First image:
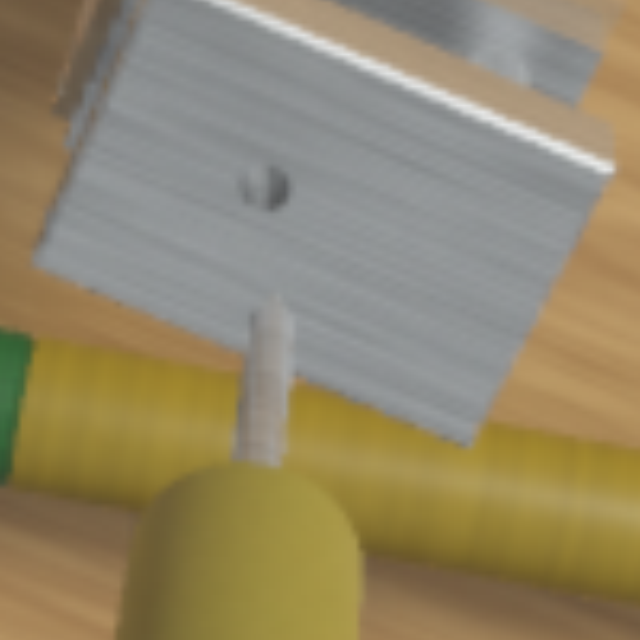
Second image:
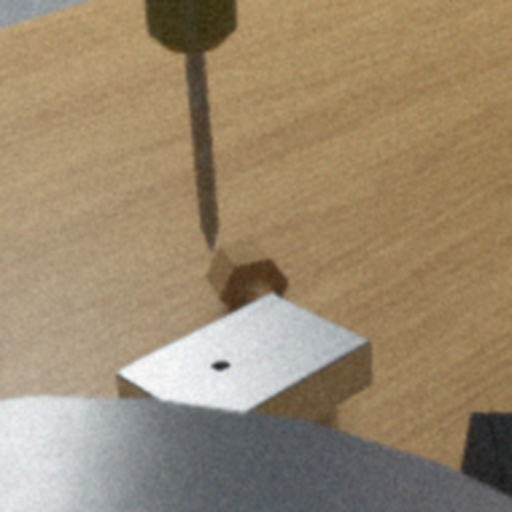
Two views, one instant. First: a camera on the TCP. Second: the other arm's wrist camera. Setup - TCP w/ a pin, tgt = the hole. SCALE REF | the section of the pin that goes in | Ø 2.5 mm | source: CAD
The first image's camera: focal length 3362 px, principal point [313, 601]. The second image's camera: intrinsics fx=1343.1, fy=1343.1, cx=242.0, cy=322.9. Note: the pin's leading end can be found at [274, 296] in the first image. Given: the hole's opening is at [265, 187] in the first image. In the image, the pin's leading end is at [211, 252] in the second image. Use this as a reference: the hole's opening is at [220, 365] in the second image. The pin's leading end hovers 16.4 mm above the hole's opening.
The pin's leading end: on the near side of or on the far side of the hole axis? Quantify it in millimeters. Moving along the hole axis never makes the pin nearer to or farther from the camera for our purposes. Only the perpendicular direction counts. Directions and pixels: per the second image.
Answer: far side, 1.4 mm
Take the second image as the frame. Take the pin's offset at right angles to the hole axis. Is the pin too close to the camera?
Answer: No.
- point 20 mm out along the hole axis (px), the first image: [246, 331]
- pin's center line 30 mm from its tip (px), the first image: [245, 566]
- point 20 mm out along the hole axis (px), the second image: [208, 233]
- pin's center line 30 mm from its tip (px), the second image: [192, 27]
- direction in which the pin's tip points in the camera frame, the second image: [0.06, 0.86, 0.51]
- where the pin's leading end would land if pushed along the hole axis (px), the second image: [222, 359]
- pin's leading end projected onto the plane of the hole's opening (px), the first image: [288, 180]
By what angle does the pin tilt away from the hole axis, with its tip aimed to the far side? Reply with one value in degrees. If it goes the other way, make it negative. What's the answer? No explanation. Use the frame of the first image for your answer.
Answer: 0
